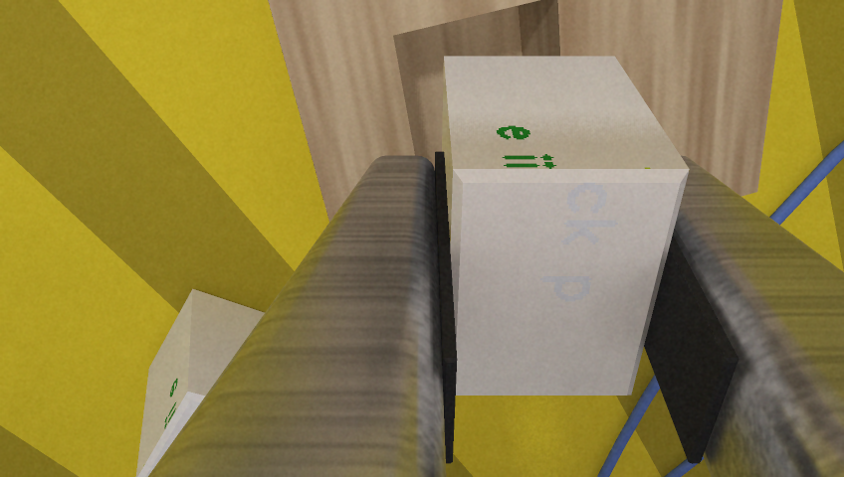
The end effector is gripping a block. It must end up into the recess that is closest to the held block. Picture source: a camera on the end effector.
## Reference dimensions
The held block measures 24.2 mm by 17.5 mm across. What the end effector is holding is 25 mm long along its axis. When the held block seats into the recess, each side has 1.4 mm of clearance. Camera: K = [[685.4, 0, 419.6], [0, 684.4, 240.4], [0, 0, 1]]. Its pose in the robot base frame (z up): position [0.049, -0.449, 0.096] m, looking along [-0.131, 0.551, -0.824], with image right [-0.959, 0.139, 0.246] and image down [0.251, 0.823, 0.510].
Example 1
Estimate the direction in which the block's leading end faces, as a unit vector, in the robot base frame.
[-0.25, -0.02, -0.97]

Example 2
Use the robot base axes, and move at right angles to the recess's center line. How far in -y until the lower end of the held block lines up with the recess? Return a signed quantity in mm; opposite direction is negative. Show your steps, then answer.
Move right ≈ 0.5 mm, along [-0.99, 0.14, 0.00]
Move down in the image ≈ 0.2 mm, along [0.14, 0.99, 0.00]
y: 0.5 × 0.14 + 0.2 × 0.99 = 0.3 mm
Answer: -0.3

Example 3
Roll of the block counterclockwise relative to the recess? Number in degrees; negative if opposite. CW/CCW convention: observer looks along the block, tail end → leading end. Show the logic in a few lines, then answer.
Across its leading end, its midline runs from (447, 157) to (589, 157)
Matched to the recess, that would run from (448, 167) to (589, 147)
So it's rolled about 9° clockwise
Answer: -9

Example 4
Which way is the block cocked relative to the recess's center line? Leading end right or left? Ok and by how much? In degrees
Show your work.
Leading end at (518, 157)
20 mm back along its center line: (545, 263)
If it were straight, that would be at (600, 249)
The difference has a component of 51.4 px left
At about 10.45 px/mm, that's 51.4 / 10.45 = 4.9 mm
Its tail end leans asin(4.9 / 20) = 14° that way, so its leading end points right
Answer: 14 deg right

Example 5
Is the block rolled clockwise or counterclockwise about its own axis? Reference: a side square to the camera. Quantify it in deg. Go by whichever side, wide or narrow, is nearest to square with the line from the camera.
17 deg clockwise

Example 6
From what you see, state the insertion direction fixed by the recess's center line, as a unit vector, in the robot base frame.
[0.00, 0.00, -1.00]

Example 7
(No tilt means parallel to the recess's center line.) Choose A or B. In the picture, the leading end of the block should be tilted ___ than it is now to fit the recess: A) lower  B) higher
A

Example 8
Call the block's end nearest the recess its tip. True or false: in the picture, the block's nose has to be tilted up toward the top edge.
False

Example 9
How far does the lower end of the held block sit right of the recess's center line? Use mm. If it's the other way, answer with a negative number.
-0.5

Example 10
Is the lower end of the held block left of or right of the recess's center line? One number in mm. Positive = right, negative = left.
-0.5
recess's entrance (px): (488, 121)
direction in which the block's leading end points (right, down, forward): [0.00, -0.57, 0.82]
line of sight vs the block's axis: 29 deg

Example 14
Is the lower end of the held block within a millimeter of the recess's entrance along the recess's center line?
no
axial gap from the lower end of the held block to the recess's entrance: 11.6 mm
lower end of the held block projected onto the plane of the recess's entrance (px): (485, 120)
